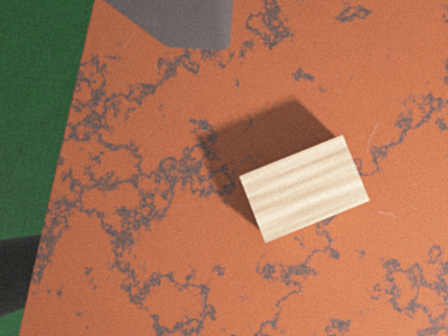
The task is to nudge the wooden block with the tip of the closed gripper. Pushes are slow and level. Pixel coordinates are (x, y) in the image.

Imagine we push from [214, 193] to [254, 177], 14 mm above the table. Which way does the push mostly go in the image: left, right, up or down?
right

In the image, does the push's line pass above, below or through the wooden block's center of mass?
Above it

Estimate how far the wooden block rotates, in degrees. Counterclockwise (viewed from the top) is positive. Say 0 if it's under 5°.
-10
